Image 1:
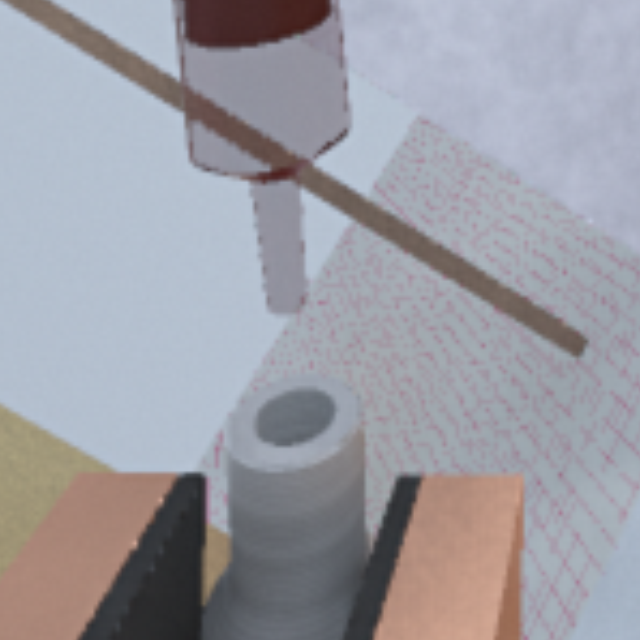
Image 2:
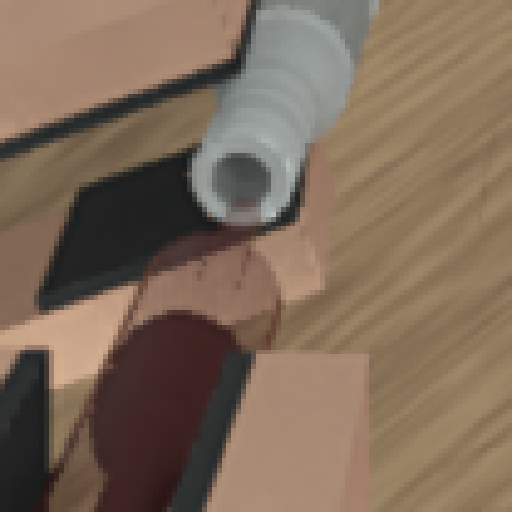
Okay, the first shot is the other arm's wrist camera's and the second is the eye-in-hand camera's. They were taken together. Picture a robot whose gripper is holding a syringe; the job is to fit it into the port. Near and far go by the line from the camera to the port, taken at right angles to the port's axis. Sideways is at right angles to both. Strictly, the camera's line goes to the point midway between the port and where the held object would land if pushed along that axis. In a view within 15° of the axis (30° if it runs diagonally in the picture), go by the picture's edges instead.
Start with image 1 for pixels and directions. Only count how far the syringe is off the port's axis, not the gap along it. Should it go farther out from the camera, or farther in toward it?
Farther in toward the camera, 3.5 mm.
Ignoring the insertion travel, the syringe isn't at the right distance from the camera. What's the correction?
Bring it closer to the camera.
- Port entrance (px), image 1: [295, 416]
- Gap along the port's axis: 7.9 mm
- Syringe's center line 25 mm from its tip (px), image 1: [259, 18]
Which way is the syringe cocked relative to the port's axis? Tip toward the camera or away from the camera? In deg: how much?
Toward, 5°
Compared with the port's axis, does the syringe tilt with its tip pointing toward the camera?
Yes
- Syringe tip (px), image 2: [245, 211]
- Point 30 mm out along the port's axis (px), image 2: [150, 406]
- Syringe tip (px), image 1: [287, 304]
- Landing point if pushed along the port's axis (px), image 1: [290, 389]
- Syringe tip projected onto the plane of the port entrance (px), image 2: [264, 161]
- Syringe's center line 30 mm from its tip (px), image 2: [164, 424]
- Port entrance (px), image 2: [240, 180]
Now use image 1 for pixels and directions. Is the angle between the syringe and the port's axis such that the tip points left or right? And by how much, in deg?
Right, 3°
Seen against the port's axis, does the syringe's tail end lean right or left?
Left
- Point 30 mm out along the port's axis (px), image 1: [284, 77]
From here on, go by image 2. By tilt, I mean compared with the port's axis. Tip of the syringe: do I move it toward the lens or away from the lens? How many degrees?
Toward the lens, 6°
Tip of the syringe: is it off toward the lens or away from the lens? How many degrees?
Away from the lens, 6°
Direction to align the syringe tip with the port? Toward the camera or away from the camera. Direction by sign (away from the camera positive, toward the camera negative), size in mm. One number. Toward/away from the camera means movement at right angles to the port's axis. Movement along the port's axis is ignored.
3.1
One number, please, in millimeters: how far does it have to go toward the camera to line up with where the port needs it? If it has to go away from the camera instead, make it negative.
-3.1 mm
